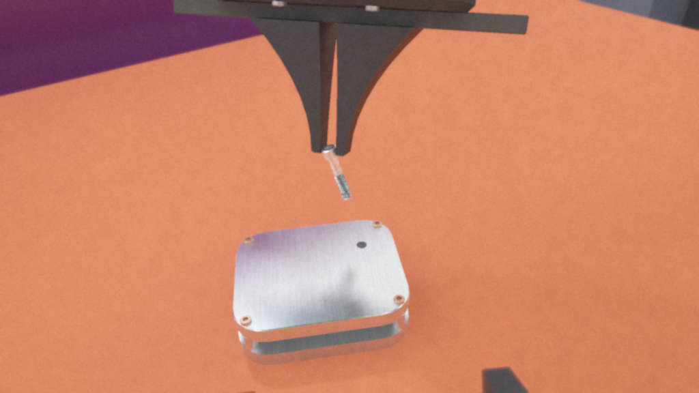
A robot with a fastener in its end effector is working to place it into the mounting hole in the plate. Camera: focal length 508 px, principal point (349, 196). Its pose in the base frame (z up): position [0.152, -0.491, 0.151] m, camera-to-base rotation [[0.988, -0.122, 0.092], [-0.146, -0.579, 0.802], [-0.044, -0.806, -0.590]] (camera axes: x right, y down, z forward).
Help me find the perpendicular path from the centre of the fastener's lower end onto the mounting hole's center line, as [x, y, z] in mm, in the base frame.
[4.3, -6.9, 0.0]
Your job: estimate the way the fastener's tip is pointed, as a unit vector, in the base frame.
[0.25, -0.11, -0.96]
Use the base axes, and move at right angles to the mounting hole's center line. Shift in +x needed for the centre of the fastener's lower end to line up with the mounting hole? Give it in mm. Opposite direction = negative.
4.3
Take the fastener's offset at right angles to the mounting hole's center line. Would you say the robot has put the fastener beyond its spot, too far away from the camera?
Yes
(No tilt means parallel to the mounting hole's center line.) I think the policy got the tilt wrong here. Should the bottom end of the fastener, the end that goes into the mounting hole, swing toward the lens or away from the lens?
away
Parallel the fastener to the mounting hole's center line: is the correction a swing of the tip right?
No
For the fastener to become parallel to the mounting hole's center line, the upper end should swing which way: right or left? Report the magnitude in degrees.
15 degrees right
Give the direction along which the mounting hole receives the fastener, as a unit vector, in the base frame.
[0.00, 0.00, -1.00]
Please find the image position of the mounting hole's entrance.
(361, 244)
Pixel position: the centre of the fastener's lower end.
(347, 196)
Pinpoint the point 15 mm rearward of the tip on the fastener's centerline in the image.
(335, 166)
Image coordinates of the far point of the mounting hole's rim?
(361, 241)
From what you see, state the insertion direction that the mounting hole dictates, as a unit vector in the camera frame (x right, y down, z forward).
[0.04, 0.81, 0.59]
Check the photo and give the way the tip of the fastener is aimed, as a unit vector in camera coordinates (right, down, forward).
[0.31, 0.81, 0.50]
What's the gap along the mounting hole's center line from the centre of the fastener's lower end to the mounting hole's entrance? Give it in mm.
21.6 mm
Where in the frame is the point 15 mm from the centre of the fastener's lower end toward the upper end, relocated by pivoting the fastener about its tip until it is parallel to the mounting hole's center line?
(345, 166)
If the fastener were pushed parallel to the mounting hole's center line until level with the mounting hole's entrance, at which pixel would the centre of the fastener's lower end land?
(349, 236)
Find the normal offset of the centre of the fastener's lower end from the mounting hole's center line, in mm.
8.1
